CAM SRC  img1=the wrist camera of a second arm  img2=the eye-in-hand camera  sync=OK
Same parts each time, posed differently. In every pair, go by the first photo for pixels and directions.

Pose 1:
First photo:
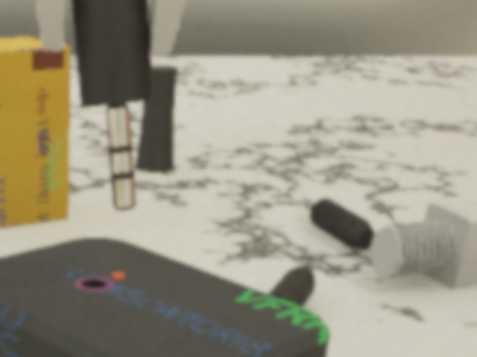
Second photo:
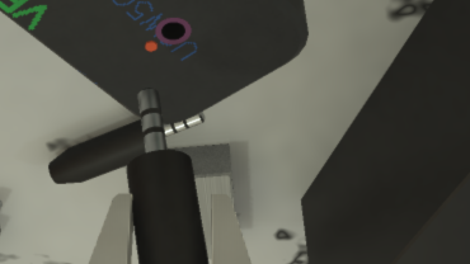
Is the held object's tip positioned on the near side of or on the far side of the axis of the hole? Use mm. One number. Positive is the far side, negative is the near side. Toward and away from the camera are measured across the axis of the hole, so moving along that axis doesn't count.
4.4

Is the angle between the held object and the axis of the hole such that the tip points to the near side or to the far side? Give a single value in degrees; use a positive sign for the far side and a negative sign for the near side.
-10

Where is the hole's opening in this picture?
[94, 284]

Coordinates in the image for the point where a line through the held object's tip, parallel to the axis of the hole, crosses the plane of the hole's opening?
[122, 275]

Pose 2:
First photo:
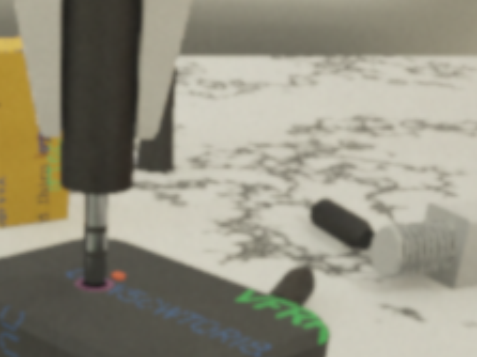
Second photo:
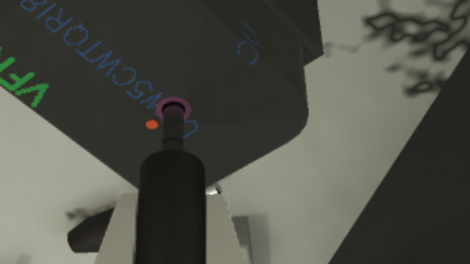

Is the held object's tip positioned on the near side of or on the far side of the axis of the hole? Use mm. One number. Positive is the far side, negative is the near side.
0.1

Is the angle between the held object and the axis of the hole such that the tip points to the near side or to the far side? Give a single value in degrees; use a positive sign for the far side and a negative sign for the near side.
0

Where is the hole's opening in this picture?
[94, 284]

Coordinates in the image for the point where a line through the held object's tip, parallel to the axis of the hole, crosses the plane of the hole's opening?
[94, 283]

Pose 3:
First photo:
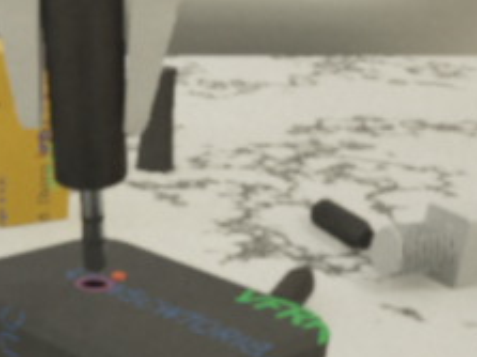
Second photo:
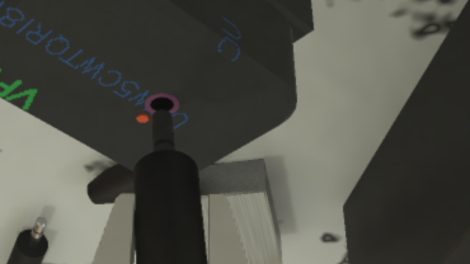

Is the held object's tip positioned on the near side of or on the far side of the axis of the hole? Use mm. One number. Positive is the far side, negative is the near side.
0.1

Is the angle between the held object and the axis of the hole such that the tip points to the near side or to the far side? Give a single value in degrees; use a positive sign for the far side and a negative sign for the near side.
10

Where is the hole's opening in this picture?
[94, 284]

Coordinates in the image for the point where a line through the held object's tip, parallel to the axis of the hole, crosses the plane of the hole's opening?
[94, 284]

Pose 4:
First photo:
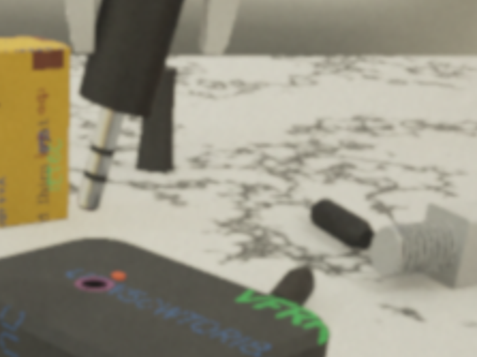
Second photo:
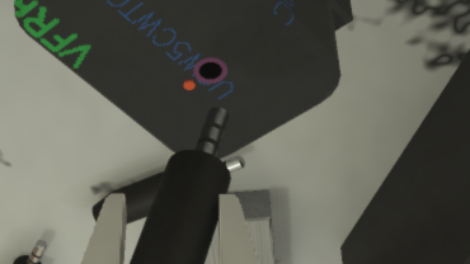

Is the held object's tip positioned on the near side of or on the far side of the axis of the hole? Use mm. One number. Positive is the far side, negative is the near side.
-0.6

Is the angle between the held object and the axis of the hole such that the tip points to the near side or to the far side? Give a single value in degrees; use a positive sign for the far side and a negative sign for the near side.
-1

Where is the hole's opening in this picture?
[94, 284]

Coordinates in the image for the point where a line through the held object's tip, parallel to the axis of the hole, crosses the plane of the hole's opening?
[85, 285]
